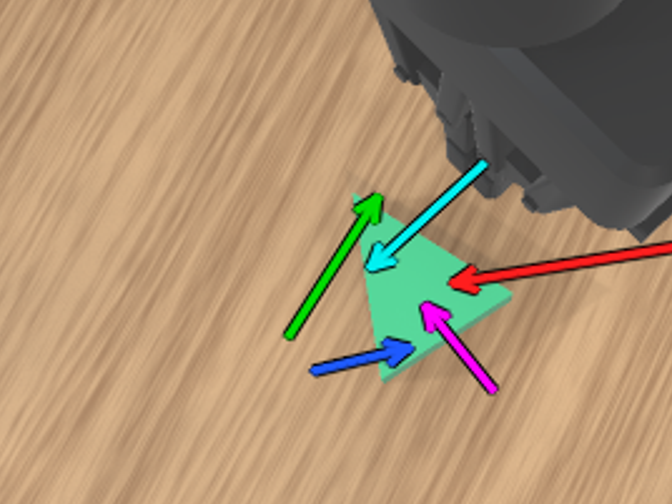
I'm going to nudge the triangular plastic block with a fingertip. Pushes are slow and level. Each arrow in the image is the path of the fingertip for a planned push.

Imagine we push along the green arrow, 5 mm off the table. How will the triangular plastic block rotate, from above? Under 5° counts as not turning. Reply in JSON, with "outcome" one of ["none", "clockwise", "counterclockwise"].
{"outcome": "clockwise"}
